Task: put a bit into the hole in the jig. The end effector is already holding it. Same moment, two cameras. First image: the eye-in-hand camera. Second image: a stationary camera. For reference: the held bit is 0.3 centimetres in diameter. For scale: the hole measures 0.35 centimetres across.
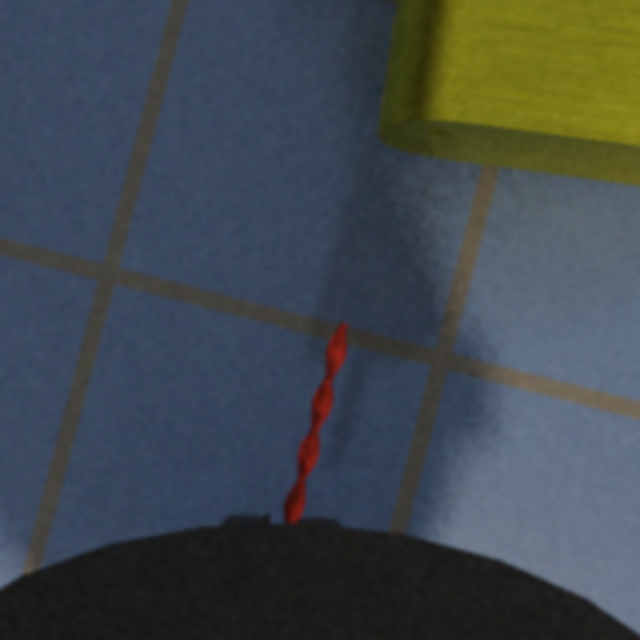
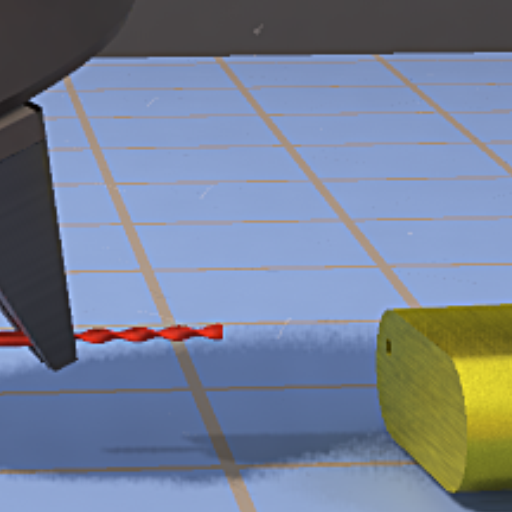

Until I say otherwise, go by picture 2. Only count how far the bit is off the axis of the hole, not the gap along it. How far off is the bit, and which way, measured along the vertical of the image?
4.3 mm toward the top

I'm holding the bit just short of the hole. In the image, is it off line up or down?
up

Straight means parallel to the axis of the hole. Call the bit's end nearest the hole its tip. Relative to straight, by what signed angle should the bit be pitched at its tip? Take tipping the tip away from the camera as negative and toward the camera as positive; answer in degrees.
-7°

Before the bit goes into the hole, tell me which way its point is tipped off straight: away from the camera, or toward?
Toward

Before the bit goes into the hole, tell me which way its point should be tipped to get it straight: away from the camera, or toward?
Away

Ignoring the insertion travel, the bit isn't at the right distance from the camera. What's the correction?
Bring it closer to the camera.

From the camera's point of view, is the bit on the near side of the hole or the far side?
The far side.
